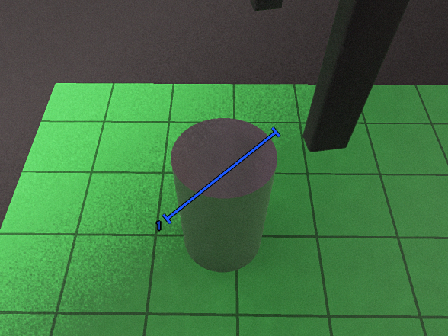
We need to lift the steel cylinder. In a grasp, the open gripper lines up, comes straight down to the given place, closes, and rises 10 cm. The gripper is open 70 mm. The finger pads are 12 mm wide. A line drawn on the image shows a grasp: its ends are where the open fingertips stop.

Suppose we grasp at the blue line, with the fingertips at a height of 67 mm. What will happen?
It's held firmly, and lifts cleanly.
